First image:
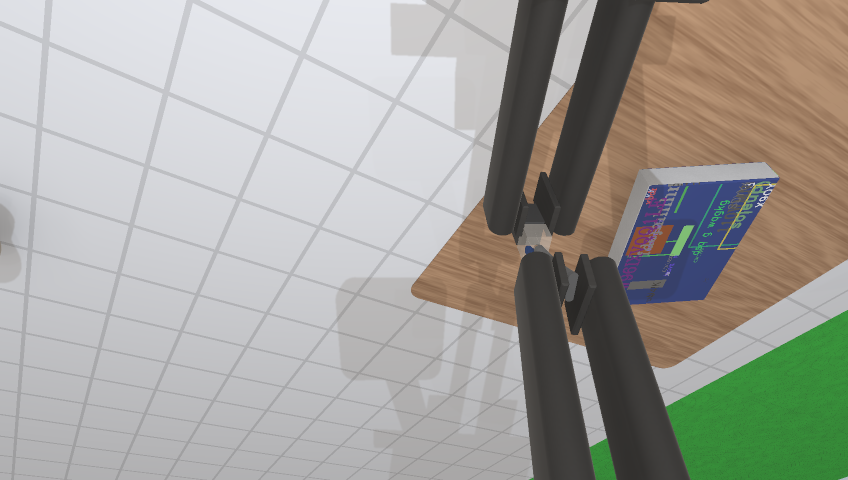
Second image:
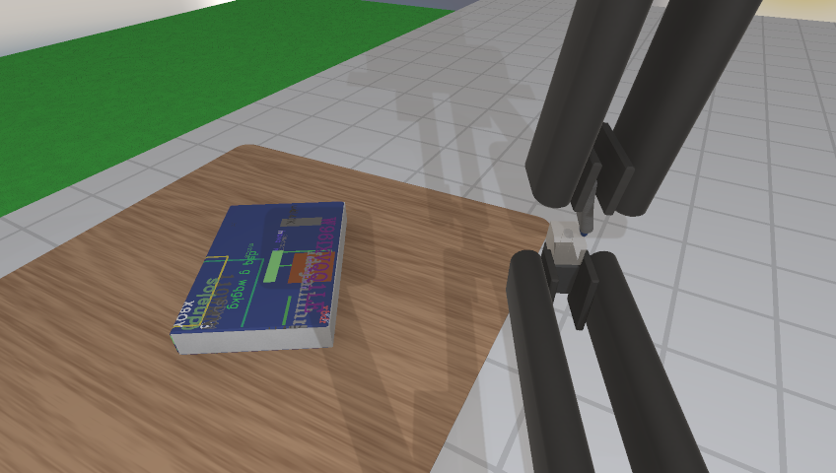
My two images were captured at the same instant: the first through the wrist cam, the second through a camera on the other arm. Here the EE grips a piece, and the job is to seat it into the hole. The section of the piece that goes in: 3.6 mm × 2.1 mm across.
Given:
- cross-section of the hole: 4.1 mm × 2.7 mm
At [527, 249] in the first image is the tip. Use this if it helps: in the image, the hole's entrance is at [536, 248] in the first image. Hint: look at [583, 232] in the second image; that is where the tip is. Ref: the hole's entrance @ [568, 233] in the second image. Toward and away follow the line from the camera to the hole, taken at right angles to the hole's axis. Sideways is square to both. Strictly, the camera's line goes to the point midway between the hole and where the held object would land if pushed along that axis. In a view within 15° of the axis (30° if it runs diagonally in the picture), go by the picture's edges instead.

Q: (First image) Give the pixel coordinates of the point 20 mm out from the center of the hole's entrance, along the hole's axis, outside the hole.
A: [552, 285]
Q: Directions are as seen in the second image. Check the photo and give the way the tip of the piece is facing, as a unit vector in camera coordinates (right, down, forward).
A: [0.25, 0.53, 0.81]
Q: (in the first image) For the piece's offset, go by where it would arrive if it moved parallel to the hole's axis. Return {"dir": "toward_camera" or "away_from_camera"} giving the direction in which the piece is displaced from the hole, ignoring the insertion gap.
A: {"dir": "toward_camera"}
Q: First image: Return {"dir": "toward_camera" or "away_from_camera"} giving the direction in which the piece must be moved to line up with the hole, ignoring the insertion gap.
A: {"dir": "away_from_camera"}
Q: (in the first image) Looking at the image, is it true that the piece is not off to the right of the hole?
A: Yes
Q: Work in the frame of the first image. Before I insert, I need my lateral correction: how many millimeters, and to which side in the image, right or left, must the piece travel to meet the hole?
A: 3 mm, right
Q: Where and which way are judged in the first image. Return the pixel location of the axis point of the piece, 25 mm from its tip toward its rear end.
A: [566, 283]
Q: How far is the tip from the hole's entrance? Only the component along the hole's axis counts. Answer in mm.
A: 1 mm
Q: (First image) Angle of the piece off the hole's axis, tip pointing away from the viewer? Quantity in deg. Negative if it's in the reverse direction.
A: +3
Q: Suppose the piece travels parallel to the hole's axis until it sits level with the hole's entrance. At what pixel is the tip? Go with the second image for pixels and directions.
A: [582, 235]
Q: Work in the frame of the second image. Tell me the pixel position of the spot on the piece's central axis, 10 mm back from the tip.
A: [584, 213]
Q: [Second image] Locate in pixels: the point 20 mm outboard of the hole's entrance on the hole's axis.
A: [584, 181]
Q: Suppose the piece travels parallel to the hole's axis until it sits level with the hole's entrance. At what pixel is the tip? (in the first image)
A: [526, 247]
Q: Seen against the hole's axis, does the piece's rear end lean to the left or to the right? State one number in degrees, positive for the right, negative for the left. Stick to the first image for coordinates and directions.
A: +17
